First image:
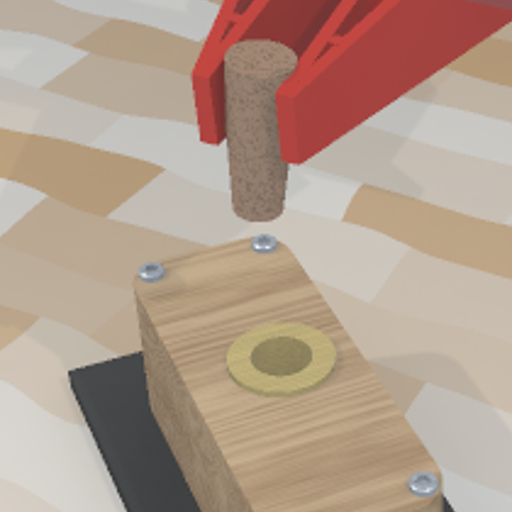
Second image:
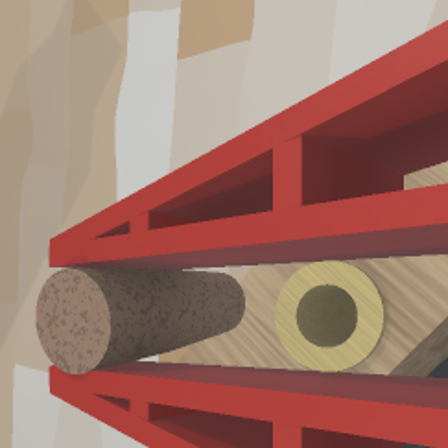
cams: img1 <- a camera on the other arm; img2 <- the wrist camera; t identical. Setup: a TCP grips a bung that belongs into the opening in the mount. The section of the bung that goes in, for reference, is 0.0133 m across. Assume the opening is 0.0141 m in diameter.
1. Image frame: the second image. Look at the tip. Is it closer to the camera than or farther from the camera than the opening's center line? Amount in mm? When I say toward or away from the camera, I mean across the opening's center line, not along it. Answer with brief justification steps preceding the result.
The second image: tip at (218, 302), opening at (326, 316)
The first image: tip at (258, 207), opening at (281, 356)
Let g be the gap along the axis, d the offset away from the second image's camera, and s the offset downward in the second image
s ≈ -2.3 mm
In the second image it looks 17.8 mm out along the axis: 0.39 g + 0.92 d + 0.02 s = 17.8
In the first image it looks 31.6 mm out along the axis: 0.77 g - 0.56 d - 0.32 s = 31.6
Solving: g = 41.4 mm, d = 1.8 mm
=> farther, 1.8 mm
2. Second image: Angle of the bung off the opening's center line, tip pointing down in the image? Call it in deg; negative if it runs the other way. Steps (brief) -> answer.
Tip at (218, 302)
30 mm back along its center line: (102, 317)
If it were straight, that would be at (102, 299)
The difference has a component of 18.4 px down in the image
At about 7.19 px/mm, that's 18.4 / 7.19 = 2.6 mm
Its back end leans asin(2.6 / 30) = 5° that way, so its tip points up in the image
=> -5
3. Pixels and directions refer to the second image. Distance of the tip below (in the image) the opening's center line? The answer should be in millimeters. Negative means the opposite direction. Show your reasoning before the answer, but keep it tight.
Tip at (218, 302), opening at (326, 316)
Gap along the axis ≈ 41.6 mm
Pushed straight in, it lands at (318, 305)
Its miss has a component of 10.2 px up in the image
Scale that way ≈ 4.49 px/mm
Offset = 10.2 / 4.49 = 2.3 mm
=> -2.3
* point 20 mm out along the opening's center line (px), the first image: (277, 286)
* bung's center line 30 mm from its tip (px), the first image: (260, 85)
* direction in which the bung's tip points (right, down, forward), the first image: [-0.13, 0.75, 0.65]
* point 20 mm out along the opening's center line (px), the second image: (284, 316)
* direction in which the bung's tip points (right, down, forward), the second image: [0.66, -0.09, 0.74]
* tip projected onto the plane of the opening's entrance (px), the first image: (268, 358)
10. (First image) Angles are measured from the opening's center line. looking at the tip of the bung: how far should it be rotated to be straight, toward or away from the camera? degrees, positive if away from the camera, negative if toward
-3°
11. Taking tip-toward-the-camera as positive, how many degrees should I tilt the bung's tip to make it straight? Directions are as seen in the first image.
3 degrees
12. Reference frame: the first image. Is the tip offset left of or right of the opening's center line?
left
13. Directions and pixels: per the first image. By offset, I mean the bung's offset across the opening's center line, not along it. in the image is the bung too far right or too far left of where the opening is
too far left
